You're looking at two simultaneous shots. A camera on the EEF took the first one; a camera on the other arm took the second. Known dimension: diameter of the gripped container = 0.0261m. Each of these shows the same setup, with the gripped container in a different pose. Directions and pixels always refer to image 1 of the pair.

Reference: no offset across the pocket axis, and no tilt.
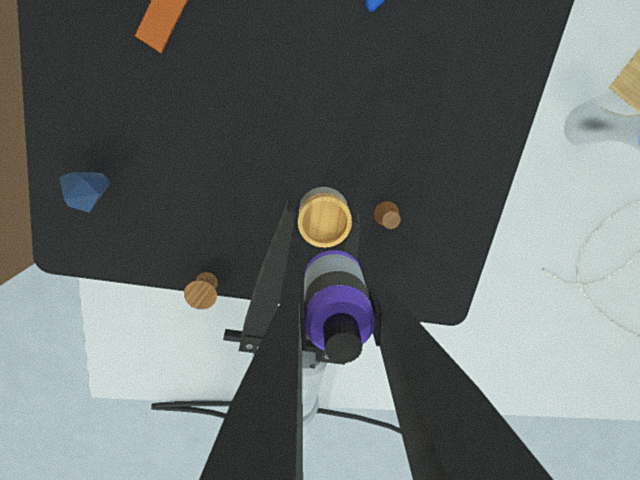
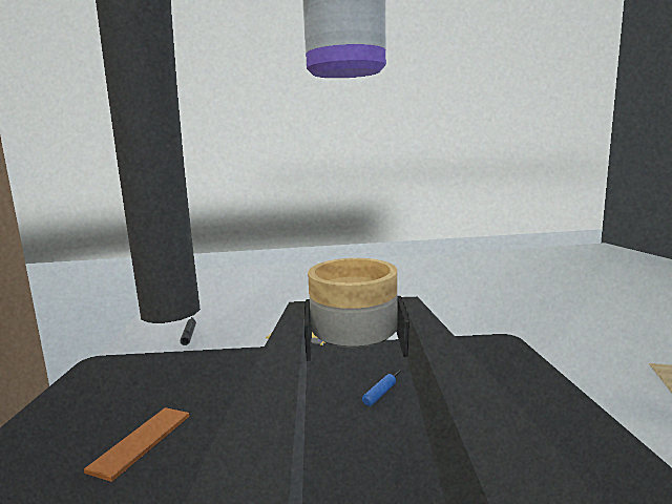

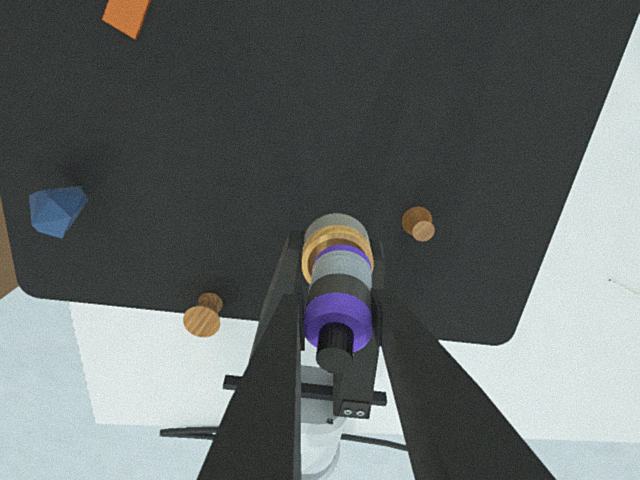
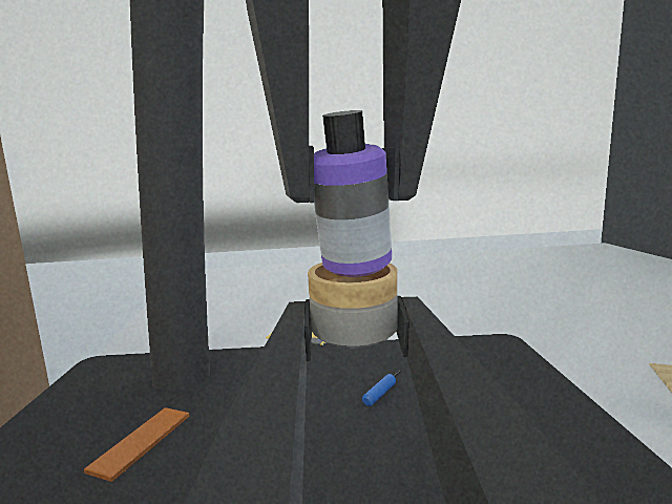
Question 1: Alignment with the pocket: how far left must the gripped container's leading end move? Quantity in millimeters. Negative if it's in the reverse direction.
2.3
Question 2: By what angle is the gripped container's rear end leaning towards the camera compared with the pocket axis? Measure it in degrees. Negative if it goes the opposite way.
-7
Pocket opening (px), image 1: (337, 265)
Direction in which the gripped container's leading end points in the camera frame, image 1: [0.10, -0.55, 0.83]

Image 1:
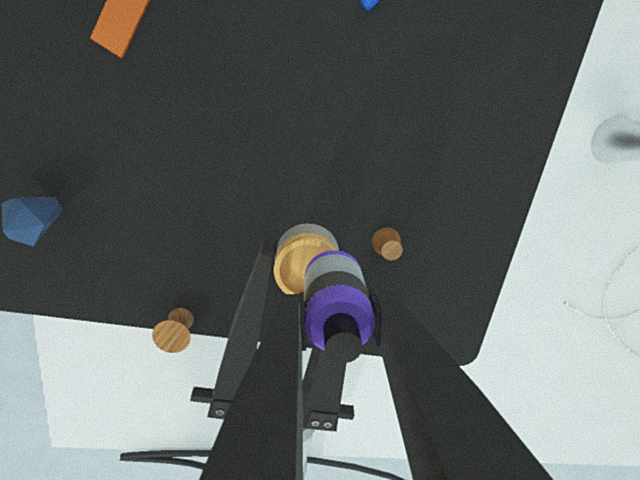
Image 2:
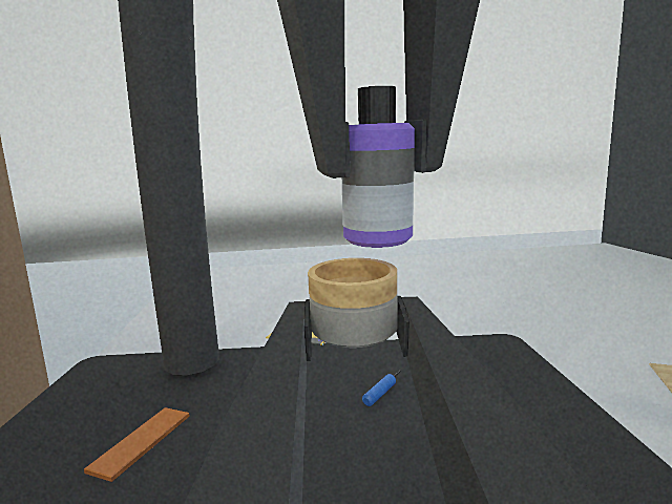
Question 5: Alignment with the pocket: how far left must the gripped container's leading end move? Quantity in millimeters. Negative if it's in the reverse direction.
11.4
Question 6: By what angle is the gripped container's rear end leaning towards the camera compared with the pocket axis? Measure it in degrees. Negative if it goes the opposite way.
-1
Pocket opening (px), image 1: (308, 271)
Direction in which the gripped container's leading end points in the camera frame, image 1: [-0.04, -0.39, 0.92]

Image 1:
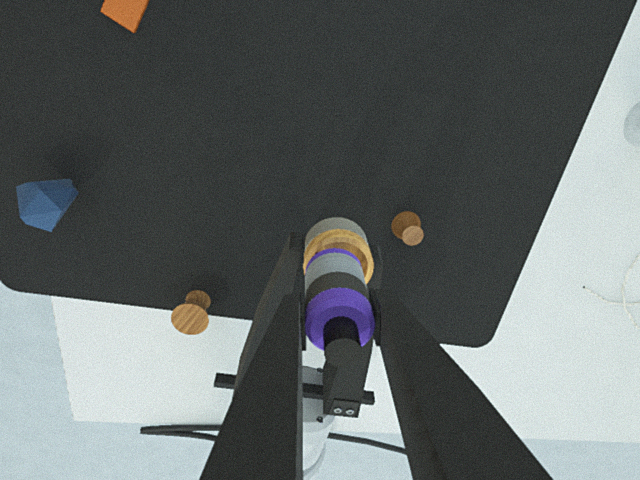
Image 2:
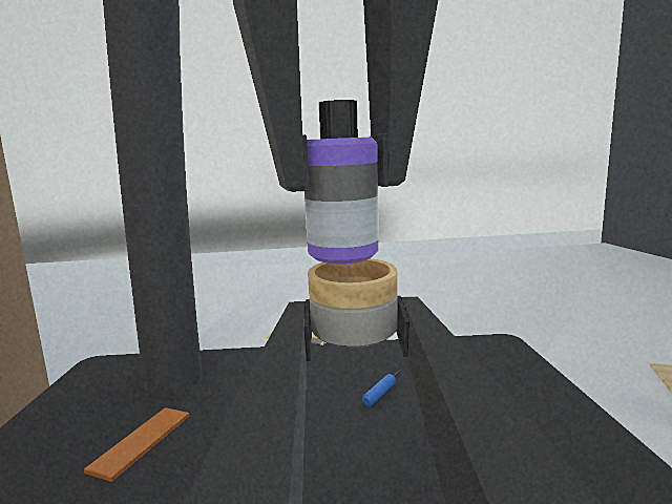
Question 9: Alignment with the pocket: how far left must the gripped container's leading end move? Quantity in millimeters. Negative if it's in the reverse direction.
-2.6
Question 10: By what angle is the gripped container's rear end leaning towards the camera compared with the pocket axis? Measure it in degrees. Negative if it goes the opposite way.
0
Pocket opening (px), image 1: (338, 268)
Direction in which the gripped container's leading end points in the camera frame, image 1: [-0.03, -0.45, 0.89]
